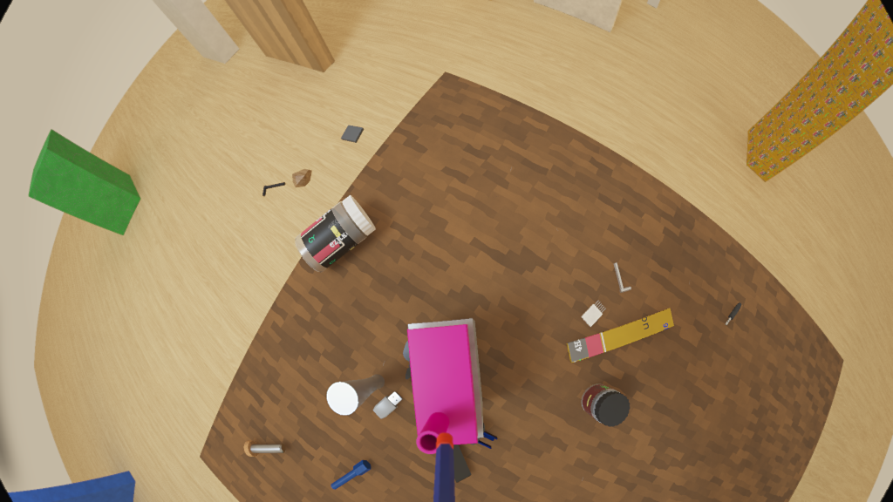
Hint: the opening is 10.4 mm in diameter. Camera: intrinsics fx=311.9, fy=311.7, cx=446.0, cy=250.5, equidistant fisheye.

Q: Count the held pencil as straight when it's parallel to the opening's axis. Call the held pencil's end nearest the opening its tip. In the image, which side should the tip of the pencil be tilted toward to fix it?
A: Right

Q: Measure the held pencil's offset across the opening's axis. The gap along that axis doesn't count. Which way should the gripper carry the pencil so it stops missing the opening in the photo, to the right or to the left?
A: It should carry it to the left.

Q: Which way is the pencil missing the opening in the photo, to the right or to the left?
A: It's missing it to the right.

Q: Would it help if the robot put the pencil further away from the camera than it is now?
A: Yes

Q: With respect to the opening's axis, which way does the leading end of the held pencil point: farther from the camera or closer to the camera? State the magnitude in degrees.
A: Closer, 10 degrees
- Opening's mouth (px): x=429, y=442
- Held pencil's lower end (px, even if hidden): x=445, y=438
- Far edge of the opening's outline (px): x=426, y=450
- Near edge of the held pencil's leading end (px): x=447, y=433
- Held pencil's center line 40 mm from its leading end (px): x=444, y=486
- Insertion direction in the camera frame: [0.11, 0.24, 0.97]
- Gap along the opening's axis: 9.5 mm
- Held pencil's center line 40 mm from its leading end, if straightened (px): x=434, y=470
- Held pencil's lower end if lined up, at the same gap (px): x=426, y=448
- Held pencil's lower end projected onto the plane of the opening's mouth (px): x=446, y=432
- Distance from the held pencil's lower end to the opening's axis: 12.1 mm
